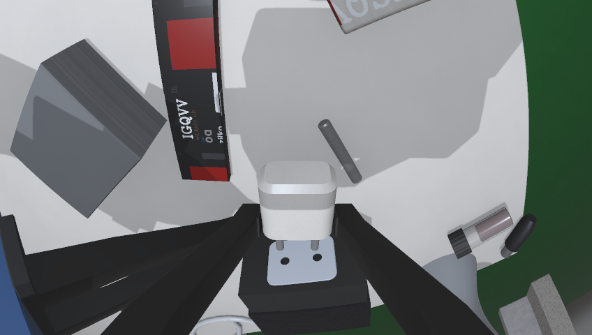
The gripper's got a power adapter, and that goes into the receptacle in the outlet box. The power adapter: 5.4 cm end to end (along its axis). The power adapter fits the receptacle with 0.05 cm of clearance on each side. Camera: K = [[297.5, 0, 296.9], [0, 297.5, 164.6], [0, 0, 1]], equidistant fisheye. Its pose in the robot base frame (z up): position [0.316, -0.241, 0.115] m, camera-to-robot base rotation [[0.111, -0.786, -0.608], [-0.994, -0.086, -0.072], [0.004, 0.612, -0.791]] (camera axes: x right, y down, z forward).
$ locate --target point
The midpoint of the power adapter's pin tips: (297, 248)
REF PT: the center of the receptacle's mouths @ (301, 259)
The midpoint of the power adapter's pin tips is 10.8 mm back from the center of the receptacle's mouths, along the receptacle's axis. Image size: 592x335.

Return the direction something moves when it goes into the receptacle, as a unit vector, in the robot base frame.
[-0.95, -0.30, 0.00]
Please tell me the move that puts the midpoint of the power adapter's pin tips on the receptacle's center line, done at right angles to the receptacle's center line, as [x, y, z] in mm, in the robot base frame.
[0.0, 0.0, 0.2]
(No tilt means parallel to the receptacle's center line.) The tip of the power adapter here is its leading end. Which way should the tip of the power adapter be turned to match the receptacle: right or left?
Right
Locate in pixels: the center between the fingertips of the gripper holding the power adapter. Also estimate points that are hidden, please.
(297, 212)
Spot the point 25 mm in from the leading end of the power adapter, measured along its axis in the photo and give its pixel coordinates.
(297, 217)
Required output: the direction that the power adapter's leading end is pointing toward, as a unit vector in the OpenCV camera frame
[0.00, 0.80, 0.60]
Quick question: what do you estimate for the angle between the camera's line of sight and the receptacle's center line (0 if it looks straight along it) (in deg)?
35.4
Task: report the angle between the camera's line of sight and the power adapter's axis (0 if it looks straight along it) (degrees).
37.2
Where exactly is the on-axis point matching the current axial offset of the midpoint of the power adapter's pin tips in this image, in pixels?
(297, 248)
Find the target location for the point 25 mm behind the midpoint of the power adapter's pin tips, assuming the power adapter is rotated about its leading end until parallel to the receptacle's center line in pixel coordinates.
(287, 219)
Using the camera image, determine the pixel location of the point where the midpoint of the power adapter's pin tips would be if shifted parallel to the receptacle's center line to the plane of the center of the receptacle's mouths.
(300, 258)
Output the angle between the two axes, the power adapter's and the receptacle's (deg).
11.1
